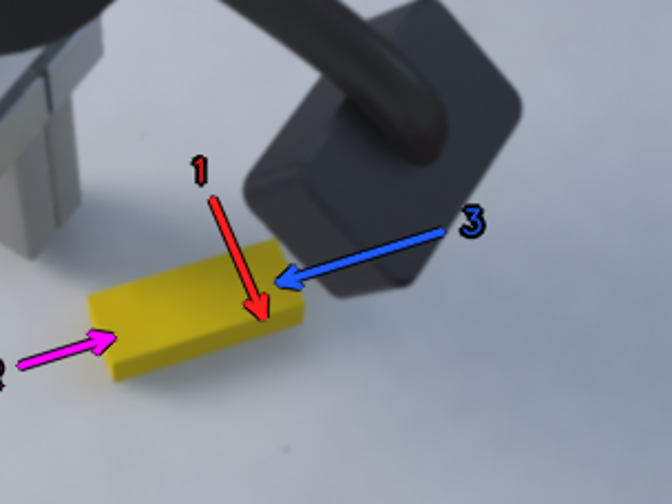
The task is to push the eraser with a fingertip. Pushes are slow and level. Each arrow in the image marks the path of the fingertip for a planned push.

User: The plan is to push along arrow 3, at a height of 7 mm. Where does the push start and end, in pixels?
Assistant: From (441, 231) to (279, 282)

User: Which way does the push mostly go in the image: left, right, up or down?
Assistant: left

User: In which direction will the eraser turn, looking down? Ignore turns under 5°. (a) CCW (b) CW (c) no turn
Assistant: c
